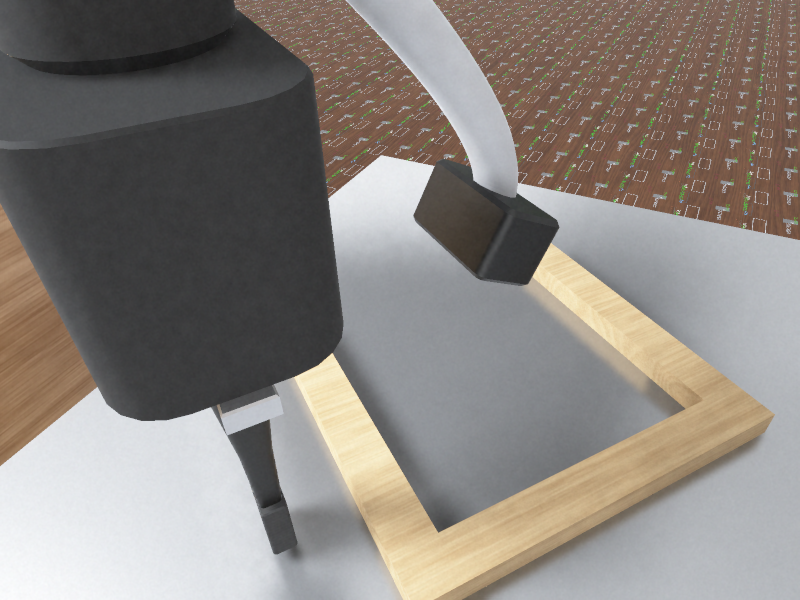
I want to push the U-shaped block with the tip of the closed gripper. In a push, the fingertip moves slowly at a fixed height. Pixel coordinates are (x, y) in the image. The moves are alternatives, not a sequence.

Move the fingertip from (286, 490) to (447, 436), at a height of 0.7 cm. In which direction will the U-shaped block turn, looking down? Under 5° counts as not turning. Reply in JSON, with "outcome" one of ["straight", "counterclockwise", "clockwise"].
{"outcome": "straight"}

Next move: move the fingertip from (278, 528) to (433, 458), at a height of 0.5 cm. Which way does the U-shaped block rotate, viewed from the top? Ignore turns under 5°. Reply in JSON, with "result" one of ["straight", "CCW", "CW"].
{"result": "straight"}

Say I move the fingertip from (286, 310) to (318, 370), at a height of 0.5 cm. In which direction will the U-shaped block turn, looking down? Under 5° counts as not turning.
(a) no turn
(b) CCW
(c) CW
b

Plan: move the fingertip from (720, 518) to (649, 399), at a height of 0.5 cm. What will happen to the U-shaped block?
It slides, and turns counterclockwise by about 20° (seen from above).
